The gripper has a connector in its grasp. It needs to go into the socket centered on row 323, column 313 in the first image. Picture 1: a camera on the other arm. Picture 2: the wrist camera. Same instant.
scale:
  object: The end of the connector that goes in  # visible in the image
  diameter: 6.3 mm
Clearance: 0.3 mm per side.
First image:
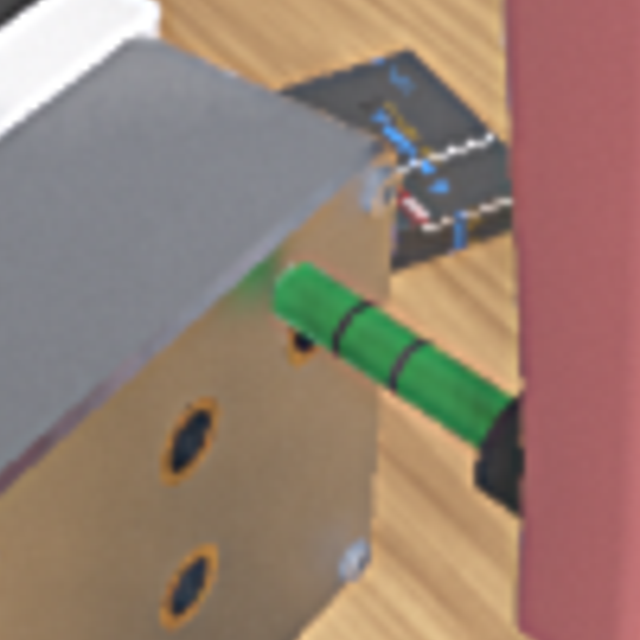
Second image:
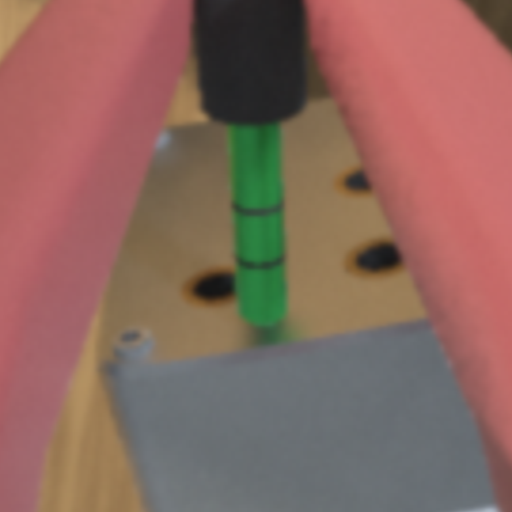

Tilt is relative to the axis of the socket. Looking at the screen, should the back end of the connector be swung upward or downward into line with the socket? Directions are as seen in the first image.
upward
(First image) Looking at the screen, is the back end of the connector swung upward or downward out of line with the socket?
downward
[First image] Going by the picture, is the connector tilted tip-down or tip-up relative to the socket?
tip-up
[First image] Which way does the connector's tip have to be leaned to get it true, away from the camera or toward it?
Toward
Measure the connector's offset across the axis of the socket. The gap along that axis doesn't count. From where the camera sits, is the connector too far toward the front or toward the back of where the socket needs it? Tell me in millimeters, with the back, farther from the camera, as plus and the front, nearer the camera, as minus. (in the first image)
-11.1 mm
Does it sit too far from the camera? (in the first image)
No.
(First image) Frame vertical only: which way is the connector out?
Toward the top
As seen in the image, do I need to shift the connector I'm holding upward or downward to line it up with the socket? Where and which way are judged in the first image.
downward
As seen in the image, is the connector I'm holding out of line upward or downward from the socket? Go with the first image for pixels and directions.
upward
